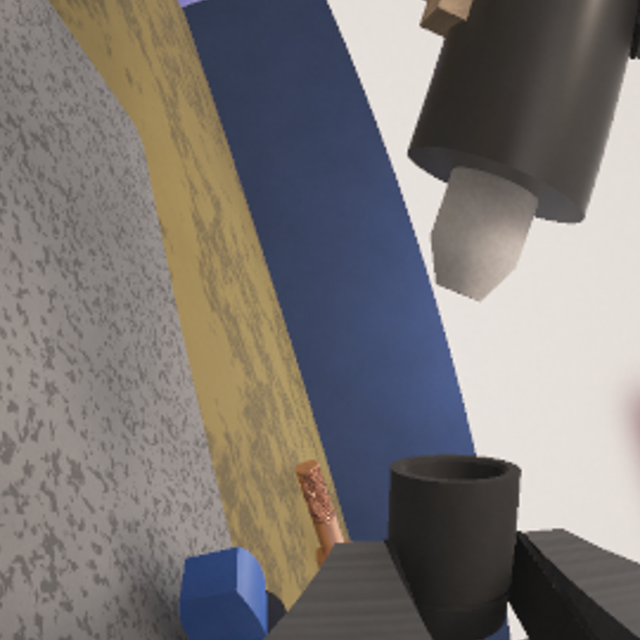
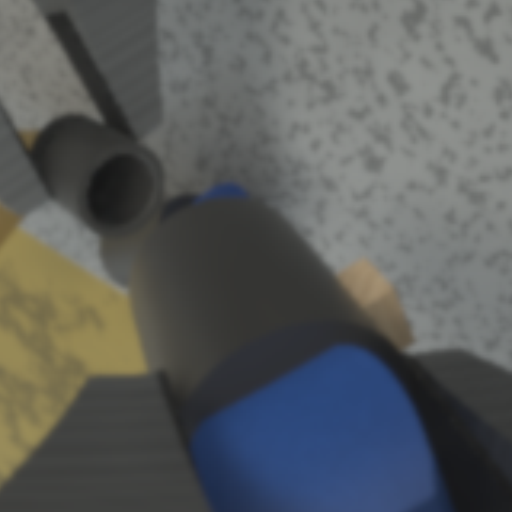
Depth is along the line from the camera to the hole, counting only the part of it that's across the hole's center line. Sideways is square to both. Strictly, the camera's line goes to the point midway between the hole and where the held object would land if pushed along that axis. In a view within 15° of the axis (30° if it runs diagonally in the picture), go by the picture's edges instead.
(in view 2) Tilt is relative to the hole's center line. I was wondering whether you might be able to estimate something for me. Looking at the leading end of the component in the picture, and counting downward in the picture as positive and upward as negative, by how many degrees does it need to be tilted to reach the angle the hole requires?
+12°
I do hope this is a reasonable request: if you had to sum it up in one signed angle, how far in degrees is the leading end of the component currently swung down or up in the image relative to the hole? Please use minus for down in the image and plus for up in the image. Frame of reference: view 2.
+12°
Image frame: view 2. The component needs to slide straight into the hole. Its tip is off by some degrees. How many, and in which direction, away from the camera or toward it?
19 degrees, away from the camera.
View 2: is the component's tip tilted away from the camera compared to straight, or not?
yes
